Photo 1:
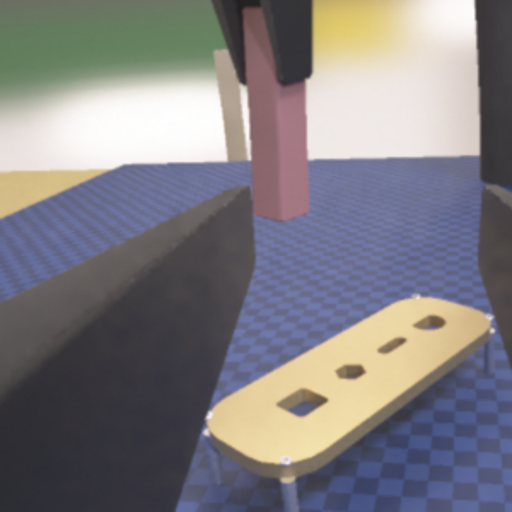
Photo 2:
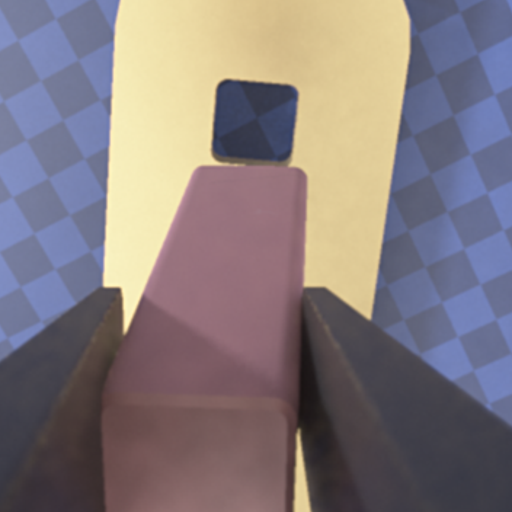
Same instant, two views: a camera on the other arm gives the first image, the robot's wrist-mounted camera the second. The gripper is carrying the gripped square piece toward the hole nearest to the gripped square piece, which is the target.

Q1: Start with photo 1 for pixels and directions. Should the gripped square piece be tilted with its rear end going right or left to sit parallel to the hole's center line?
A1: left
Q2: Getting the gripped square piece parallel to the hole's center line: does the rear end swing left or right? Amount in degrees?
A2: left, 3 degrees
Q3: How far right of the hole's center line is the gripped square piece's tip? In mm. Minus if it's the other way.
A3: -0.7
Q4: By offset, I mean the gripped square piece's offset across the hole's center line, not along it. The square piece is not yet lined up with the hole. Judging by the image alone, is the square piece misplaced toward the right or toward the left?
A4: Toward the left
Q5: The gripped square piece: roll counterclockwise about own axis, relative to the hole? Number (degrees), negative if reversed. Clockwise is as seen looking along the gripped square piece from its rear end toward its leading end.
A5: 5
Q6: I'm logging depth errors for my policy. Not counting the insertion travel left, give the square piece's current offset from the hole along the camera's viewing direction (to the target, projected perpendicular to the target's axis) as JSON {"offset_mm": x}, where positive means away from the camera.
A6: {"offset_mm": -0.7}
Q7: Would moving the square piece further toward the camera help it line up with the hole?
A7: No
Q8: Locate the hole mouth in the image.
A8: (302, 402)
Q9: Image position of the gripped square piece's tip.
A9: (281, 214)
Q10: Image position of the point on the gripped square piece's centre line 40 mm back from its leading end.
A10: (277, 98)
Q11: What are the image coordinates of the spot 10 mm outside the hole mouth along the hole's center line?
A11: (300, 379)
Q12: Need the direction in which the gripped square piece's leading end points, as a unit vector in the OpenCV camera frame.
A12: [-0.01, 0.95, 0.32]
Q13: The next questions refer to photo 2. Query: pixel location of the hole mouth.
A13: (254, 124)
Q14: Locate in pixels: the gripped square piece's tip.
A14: (248, 221)
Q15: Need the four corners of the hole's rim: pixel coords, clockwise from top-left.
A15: (216, 77), (301, 85), (291, 169), (209, 162)
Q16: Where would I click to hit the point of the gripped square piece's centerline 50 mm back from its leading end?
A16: (215, 385)
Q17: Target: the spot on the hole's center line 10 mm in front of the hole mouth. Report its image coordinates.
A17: (254, 133)
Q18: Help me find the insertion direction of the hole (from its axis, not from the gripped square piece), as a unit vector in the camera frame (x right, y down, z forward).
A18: [0.04, -0.39, 0.92]
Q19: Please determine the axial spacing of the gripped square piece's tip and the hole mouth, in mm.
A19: 77.2 mm
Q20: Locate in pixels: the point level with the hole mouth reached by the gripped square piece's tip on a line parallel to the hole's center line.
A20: (254, 119)
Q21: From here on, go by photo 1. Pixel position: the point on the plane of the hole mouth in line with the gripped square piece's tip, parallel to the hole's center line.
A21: (300, 403)
